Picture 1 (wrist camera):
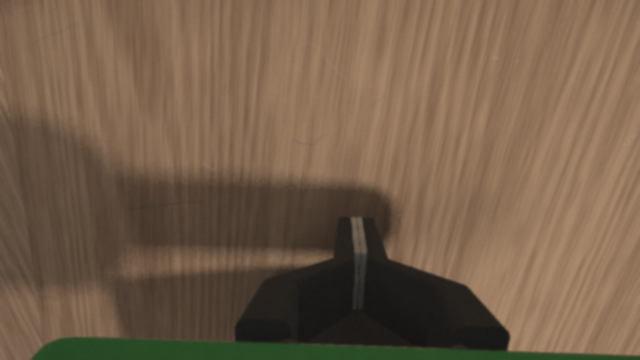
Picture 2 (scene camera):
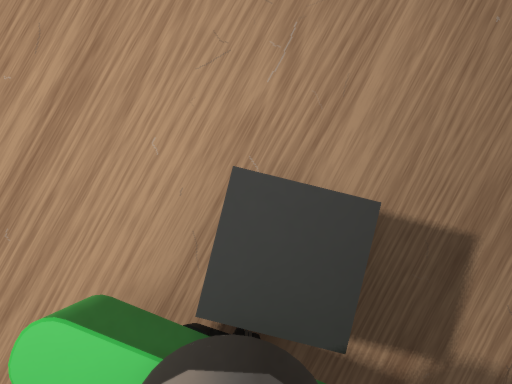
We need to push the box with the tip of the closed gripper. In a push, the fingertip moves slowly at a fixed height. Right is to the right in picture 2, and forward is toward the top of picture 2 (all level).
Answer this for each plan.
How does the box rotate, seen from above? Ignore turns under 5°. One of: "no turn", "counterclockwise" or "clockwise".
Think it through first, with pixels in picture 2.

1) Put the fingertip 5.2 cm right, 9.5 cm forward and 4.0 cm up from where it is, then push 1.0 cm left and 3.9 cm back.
Center of mass: (284, 253)
Path: (357, 151) to (335, 240)
Looking along the push, its line passes 2.0 cm left of the center of mass.
Pushing on the left turns it clockwise.
Answer: clockwise
